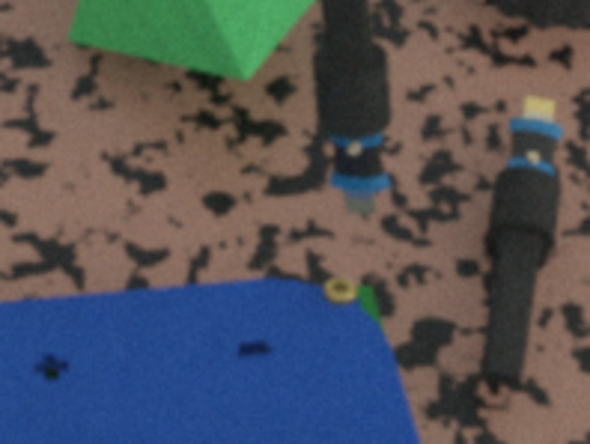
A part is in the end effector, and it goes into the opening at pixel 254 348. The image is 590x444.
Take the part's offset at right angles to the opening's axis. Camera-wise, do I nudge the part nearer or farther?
nearer
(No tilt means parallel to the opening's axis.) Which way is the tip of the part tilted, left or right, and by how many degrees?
Right, 6.4 degrees
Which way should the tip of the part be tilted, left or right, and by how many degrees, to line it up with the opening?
Left, 6.4 degrees
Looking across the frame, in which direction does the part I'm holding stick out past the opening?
To the right.
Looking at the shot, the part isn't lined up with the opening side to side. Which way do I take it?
Left
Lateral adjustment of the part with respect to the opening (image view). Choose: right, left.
Left
